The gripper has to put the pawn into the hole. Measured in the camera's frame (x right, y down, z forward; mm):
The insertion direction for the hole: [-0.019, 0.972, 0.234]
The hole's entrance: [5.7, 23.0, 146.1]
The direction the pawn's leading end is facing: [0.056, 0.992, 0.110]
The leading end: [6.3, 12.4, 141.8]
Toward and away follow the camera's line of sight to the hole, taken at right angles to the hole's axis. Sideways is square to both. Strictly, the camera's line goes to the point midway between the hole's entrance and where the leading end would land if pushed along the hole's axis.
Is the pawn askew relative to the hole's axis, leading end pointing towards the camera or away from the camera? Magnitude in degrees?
7 deg towards
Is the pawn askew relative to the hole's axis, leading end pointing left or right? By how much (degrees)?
5 deg right
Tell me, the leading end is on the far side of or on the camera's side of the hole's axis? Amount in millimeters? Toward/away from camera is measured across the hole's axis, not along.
2 mm to the camera's side
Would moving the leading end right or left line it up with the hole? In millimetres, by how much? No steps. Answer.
0 mm
